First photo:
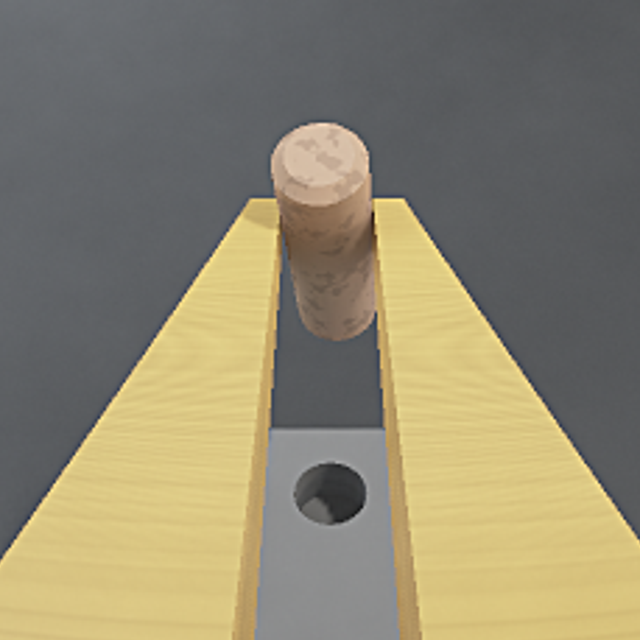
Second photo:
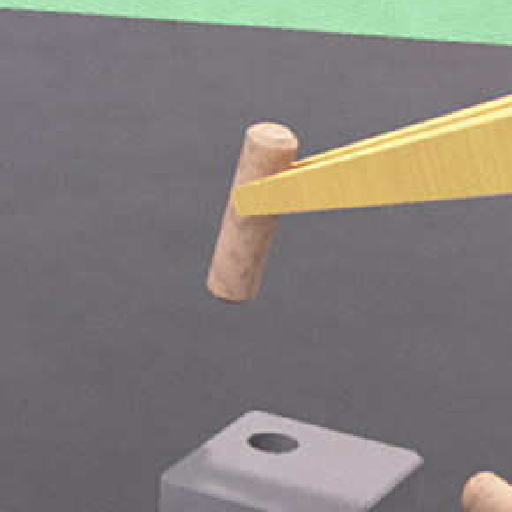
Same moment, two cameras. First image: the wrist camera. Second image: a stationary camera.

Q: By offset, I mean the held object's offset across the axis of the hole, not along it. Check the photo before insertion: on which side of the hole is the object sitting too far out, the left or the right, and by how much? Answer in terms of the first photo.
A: The right, 2 mm

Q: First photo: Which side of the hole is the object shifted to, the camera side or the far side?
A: The far side, 17 mm.

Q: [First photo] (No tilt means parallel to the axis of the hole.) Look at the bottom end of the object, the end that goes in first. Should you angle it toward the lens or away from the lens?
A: toward

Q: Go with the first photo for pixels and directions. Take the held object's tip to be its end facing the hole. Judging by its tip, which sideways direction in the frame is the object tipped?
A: Right

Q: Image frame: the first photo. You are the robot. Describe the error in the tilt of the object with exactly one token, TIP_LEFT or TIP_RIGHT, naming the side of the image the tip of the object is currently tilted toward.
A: TIP_RIGHT

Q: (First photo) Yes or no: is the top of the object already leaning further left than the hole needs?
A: yes
